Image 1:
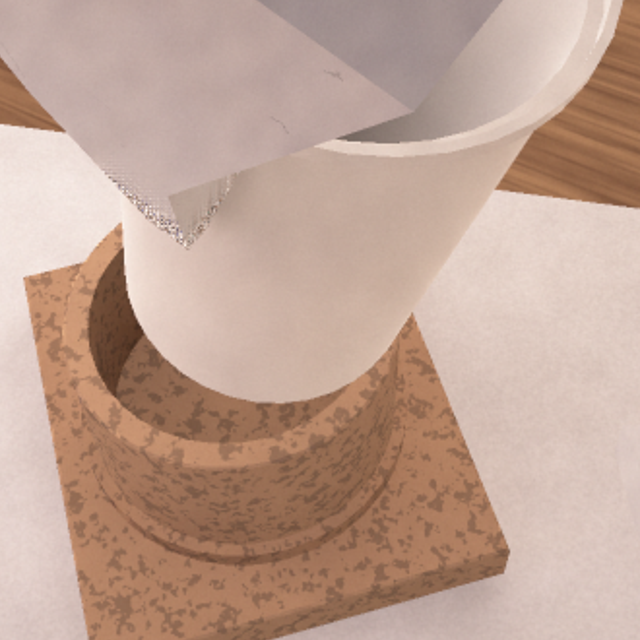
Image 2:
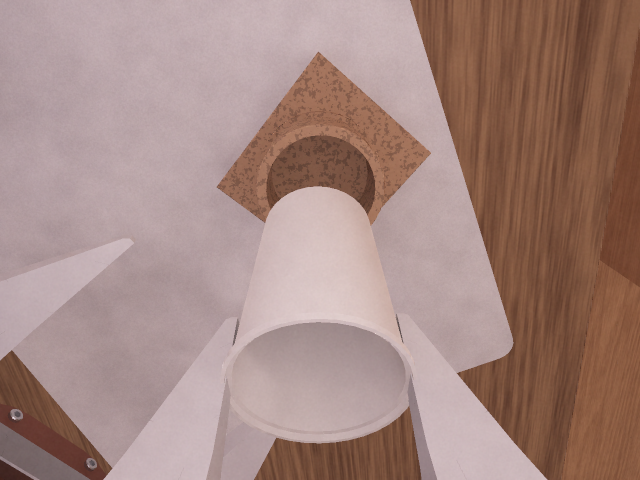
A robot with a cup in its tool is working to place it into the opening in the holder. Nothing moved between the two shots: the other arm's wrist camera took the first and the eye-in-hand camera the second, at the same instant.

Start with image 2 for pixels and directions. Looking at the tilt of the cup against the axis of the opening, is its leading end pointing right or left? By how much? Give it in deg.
right, 1°
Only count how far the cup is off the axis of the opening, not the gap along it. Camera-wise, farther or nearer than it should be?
Farther
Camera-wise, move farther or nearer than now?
Nearer
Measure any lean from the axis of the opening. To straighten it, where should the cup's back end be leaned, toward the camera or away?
It should be leaned toward the camera.
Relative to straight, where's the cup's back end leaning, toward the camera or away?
It's leaning away from the camera.
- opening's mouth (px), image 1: [230, 313]
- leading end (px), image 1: [268, 267]
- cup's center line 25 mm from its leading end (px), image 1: [294, 174]
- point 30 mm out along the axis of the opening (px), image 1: [212, 196]
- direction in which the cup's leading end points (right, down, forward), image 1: [-0.11, 0.47, 0.88]
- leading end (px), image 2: [317, 233]
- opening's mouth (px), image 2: [320, 190]
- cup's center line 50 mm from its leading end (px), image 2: [318, 334]
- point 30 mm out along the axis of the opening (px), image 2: [322, 214]
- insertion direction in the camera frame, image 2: [-0.02, -0.38, 0.92]
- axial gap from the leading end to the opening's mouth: 23 mm
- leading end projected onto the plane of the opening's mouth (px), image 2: [316, 214]
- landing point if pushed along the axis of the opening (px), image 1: [276, 351]
